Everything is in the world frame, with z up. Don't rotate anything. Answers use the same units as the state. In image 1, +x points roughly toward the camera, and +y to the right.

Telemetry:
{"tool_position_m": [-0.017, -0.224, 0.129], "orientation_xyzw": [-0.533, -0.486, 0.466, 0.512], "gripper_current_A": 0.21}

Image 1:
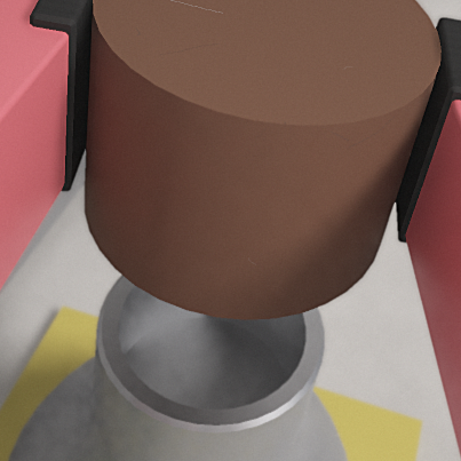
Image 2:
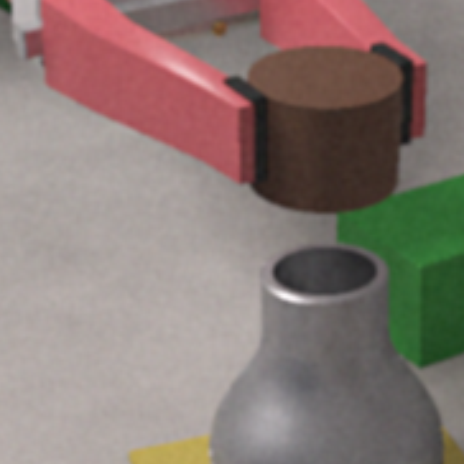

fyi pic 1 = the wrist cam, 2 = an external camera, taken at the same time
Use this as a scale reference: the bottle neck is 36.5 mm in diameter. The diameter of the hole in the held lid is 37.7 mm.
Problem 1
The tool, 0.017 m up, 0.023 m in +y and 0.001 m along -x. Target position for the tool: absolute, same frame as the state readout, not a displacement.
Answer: [-0.018, -0.201, 0.146]
